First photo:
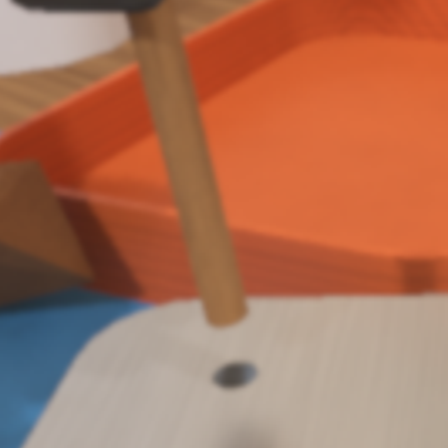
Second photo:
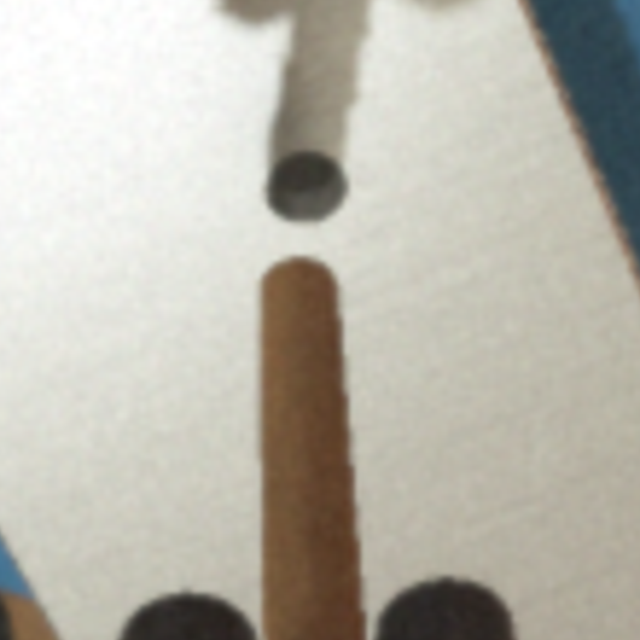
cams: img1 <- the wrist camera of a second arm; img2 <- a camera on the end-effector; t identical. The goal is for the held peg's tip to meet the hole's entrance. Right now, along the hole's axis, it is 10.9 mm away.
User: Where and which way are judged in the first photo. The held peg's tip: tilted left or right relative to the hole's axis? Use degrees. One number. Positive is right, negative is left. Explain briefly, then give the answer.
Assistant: Tip at (227, 315)
30 mm back along its center line: (175, 110)
If it were straight, that would be at (194, 105)
The difference has a component of 19.6 px left
At about 8.41 px/mm, that's 19.6 / 8.41 = 2.3 mm
Its tail end leans asin(2.3 / 30) = 4° that way, so its tip points right
So: 4
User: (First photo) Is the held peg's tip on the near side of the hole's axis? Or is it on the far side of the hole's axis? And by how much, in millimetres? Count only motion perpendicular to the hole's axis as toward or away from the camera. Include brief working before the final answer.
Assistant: The first photo: tip at (227, 315), hole at (235, 374)
The second photo: tip at (298, 292), hole at (306, 188)
Let g be the gap along the axis, d the offset away from the first photo's camera, and s the offset to the right in the first photo
s ≈ 0.1 mm
In the first photo it looks 7.9 mm out along the axis: 0.83 g + 0.56 d = 7.9
In the second photo it looks -1.7 mm across the axis (right is positive): 0.85 d + 0.52 s = -1.7
Solving: g = 10.9 mm, d = -2.1 mm
So: 2.1 mm to the near side
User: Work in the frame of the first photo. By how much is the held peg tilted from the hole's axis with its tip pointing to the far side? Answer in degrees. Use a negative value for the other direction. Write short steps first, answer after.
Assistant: If it were straight, the held peg would be seen about 59° from end-on
It's seen about 58° from end-on
Its tail end leans 59 - 58 = 1° to the near side, so its tip points to the far side
So: 1
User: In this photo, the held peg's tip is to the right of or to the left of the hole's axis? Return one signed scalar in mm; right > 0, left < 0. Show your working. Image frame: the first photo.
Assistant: Tip at (227, 315), hole at (235, 374)
Gap along the axis ≈ 10.9 mm
Pushed straight in, it lands at (238, 383)
Its miss has a component of 1.1 px right
Scale that way ≈ 7.41 px/mm
Offset = 1.1 / 7.41 = 0.1 mm
So: 0.1
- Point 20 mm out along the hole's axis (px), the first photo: (215, 248)
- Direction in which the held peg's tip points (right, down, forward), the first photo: [0.13, 0.89, 0.44]
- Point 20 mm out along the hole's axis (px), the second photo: (332, 352)
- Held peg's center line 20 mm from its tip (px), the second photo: (307, 468)
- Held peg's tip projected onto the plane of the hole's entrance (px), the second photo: (285, 206)
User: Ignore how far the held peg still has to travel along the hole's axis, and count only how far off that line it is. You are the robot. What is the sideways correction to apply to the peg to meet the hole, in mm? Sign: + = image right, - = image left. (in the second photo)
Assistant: +1.7 mm
